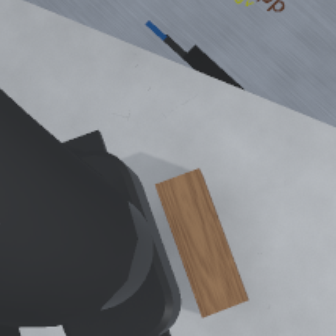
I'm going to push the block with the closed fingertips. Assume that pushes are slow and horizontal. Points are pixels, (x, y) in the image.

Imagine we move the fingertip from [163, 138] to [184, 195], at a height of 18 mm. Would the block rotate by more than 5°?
No

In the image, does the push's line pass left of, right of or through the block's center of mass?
Through it
